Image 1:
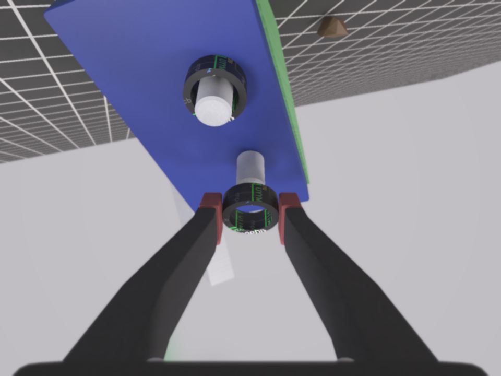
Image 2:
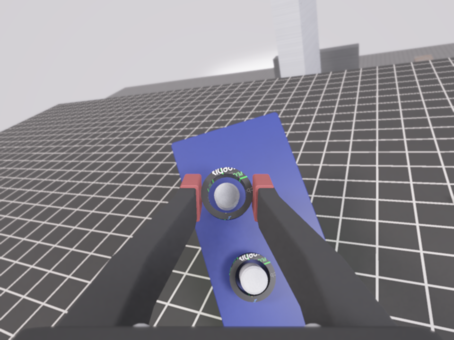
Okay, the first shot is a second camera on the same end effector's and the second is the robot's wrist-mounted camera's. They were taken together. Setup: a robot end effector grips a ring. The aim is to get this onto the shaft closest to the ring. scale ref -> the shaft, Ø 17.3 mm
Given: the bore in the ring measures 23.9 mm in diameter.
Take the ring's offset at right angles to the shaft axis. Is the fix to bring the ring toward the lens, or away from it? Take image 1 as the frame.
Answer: Away from the lens, 1.6 mm.
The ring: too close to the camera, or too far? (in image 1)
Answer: Too close
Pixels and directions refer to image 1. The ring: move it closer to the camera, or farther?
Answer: Farther
